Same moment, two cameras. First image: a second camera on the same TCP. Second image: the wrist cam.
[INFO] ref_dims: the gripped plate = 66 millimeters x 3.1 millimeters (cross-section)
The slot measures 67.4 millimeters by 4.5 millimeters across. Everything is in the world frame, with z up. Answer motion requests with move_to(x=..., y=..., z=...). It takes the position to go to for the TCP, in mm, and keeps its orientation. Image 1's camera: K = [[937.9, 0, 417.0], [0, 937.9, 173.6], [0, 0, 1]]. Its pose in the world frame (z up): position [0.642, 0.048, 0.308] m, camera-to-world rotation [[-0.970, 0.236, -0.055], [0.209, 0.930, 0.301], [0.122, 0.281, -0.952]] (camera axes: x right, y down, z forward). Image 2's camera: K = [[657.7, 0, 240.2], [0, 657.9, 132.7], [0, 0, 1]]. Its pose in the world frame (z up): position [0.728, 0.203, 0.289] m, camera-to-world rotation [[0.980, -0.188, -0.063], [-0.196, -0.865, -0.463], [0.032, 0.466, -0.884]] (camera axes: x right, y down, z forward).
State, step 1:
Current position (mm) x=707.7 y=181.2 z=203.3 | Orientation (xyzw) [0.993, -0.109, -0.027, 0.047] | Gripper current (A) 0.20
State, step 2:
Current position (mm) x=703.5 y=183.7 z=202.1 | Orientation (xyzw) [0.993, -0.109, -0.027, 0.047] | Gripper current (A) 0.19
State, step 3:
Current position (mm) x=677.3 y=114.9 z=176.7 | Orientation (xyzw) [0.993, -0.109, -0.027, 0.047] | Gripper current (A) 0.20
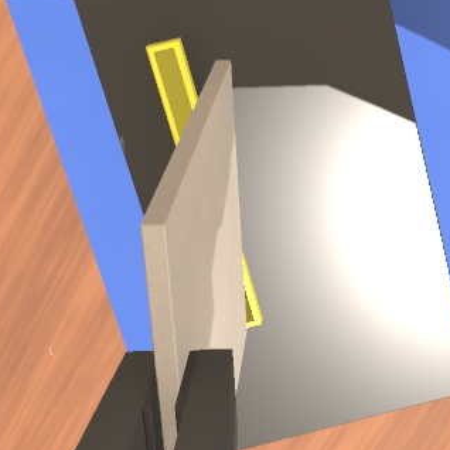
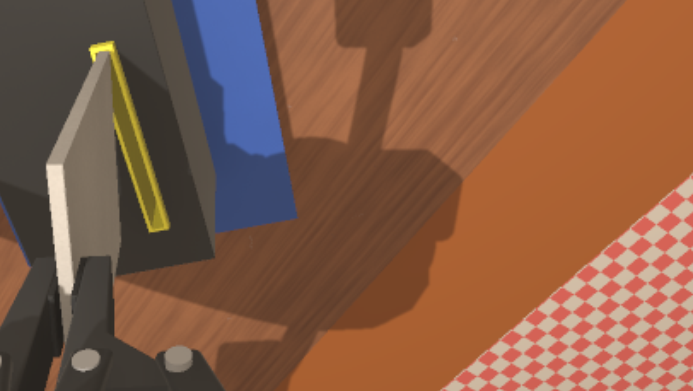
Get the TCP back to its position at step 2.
move_to(x=703.5, y=183.7, z=202.1)
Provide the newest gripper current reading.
0.20 A
